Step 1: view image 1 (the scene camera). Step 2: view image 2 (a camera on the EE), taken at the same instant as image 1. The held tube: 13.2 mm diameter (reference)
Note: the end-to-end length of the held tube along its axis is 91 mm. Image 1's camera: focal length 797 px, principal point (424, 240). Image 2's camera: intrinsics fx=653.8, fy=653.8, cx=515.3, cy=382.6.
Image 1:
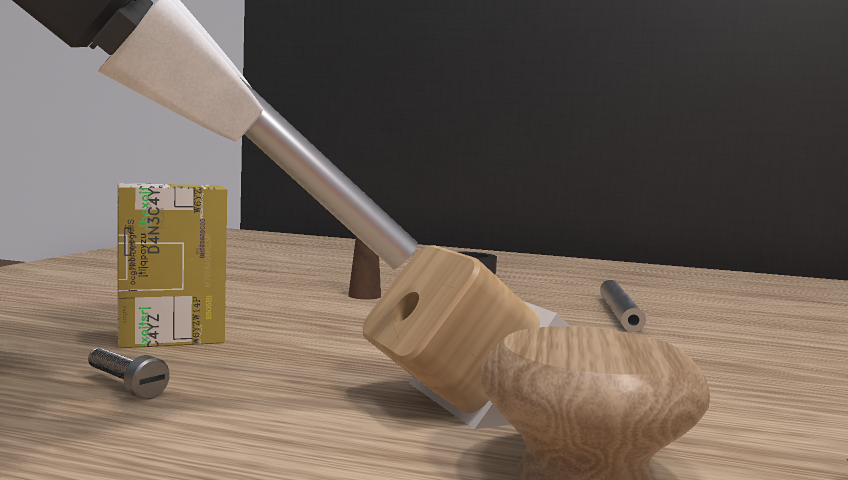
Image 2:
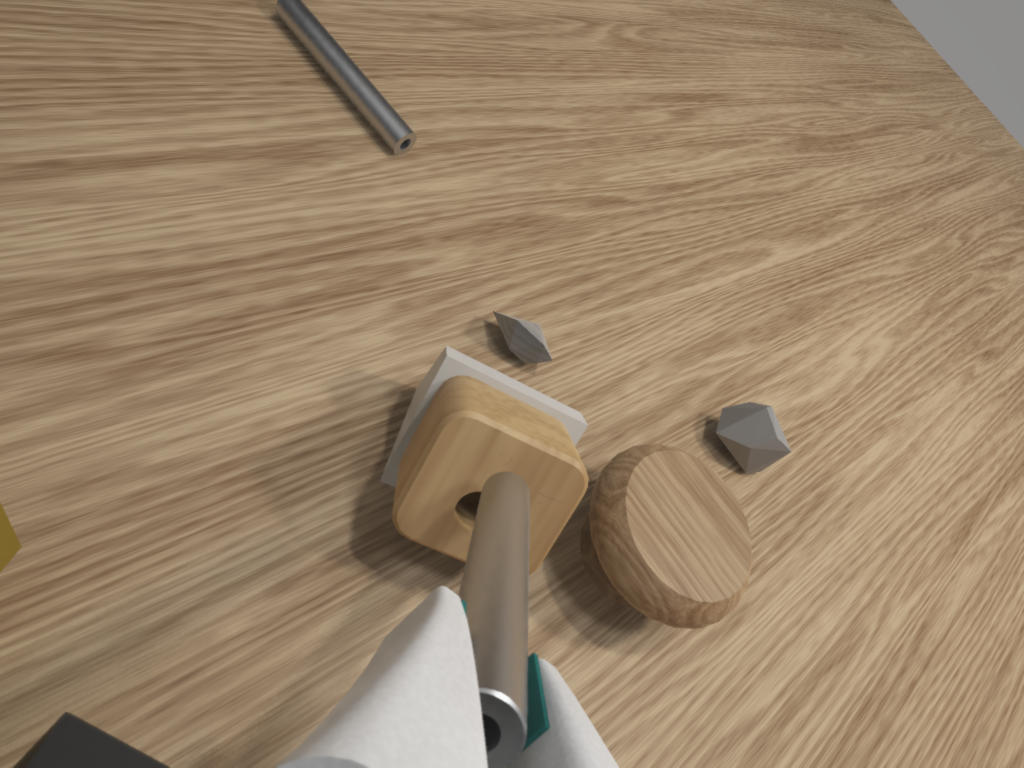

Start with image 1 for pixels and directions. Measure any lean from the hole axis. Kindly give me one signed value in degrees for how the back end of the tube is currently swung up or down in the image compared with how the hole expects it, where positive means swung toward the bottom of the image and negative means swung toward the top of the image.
-2°
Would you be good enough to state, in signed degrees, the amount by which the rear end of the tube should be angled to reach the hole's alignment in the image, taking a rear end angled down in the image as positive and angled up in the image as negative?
+2°
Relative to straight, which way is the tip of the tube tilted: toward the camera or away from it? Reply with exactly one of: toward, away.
toward
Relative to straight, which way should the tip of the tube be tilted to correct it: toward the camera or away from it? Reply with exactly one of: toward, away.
away
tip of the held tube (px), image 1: (404, 255)
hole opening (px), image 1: (405, 307)
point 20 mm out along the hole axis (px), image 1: (366, 274)
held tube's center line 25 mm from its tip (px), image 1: (354, 208)
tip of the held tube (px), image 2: (505, 494)
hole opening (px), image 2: (477, 512)
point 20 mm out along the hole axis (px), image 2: (481, 549)
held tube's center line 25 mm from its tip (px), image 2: (501, 532)
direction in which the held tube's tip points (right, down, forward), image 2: [0.03, -0.18, 0.98]
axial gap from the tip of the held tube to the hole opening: 12.9 mm
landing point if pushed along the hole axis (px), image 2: (501, 473)
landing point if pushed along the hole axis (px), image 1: (428, 276)
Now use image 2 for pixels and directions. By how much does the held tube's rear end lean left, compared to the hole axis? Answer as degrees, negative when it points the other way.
+7
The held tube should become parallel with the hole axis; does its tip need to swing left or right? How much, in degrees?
left, 7°
